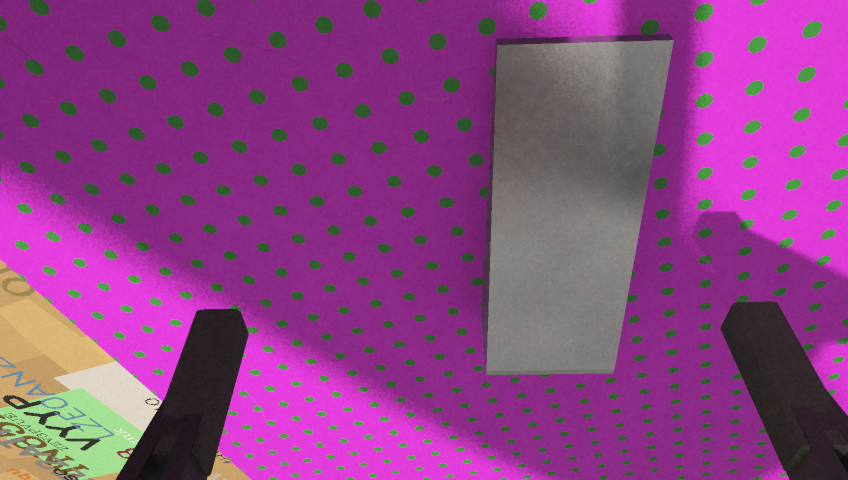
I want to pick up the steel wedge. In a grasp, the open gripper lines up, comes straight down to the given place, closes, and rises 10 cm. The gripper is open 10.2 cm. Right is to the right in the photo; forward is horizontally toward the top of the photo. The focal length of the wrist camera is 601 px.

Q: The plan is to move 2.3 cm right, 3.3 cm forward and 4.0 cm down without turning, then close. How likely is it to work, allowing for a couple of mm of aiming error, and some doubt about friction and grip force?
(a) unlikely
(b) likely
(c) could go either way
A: c
